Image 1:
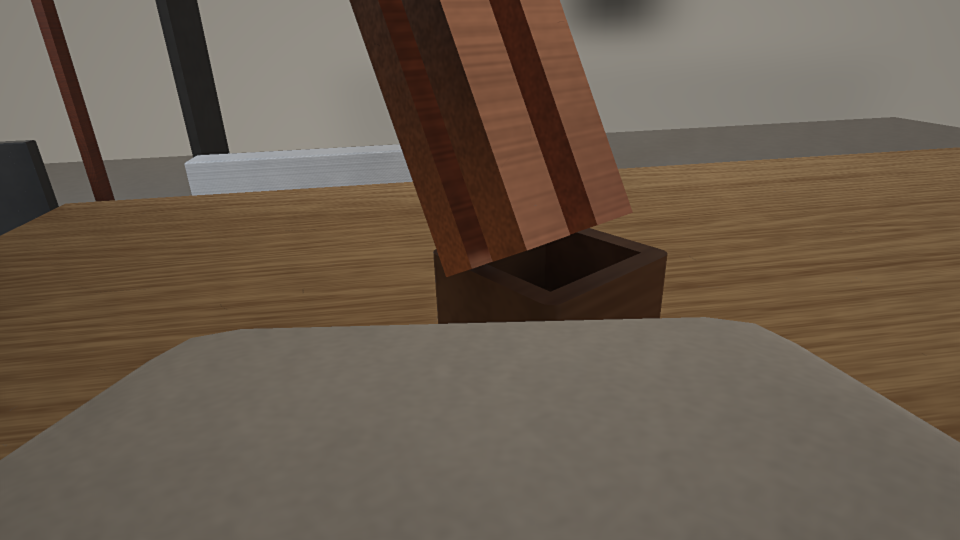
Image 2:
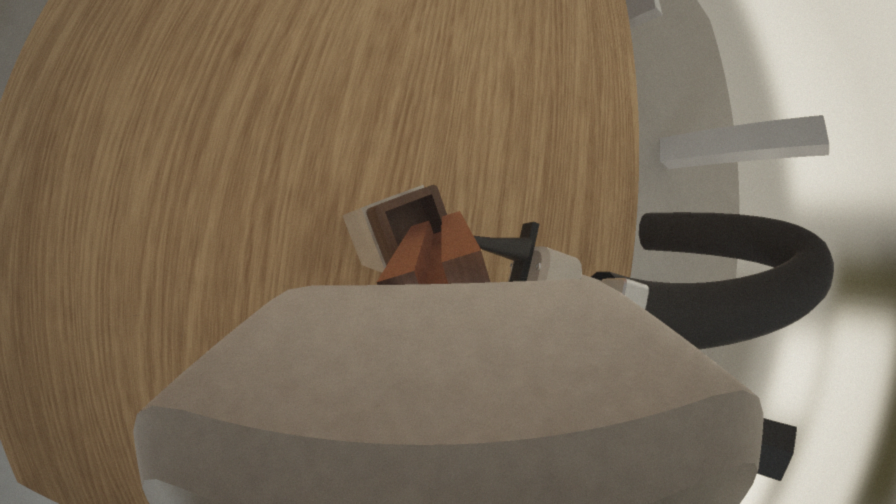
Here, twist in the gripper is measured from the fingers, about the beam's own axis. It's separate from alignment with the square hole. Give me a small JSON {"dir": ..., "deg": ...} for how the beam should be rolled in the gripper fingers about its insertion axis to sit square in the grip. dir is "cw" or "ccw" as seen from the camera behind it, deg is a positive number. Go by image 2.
{"dir": "cw", "deg": 16}

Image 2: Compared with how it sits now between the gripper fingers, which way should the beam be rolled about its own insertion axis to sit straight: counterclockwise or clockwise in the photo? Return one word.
clockwise

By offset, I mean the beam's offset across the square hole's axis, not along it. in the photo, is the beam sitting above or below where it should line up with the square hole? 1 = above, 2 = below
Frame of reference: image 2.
2

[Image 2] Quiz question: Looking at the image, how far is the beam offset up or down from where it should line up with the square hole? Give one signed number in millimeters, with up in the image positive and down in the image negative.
-9.0 mm

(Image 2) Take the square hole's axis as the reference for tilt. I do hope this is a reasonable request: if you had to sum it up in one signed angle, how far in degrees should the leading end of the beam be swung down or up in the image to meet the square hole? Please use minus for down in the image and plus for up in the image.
-10°

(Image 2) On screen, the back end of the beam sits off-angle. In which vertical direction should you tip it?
Up

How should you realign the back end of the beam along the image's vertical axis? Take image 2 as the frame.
Tilt it up

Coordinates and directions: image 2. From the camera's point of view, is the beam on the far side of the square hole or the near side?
The far side

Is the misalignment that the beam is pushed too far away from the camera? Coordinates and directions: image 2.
Yes

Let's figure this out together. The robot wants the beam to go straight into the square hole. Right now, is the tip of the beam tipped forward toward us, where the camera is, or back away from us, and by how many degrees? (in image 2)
Back away from us, 27 degrees.

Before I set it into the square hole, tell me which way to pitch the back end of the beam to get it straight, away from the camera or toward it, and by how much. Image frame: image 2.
Away from the camera by 27°

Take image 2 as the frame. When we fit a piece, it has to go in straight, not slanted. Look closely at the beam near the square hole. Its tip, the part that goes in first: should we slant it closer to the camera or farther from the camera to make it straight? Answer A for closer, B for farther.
A

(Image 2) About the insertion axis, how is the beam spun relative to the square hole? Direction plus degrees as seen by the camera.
CW 2°
